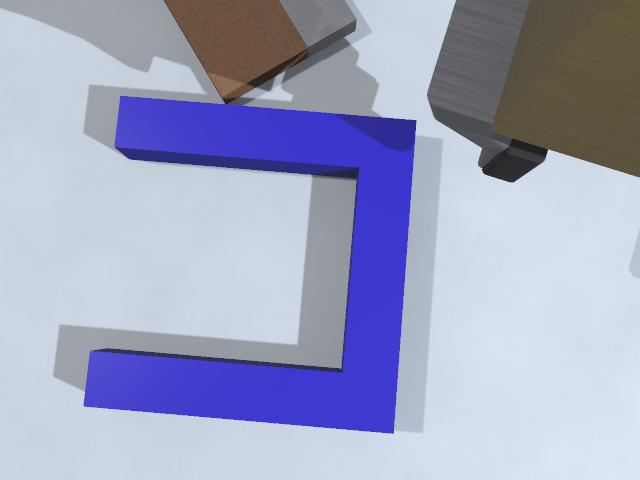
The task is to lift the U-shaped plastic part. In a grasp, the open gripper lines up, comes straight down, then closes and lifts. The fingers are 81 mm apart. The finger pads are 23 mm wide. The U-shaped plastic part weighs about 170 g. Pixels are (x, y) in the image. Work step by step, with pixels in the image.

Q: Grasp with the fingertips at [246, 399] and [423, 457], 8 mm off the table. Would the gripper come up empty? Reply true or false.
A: Way in: a finger hits the U-shaped plastic part at [248, 373].
Answer: true
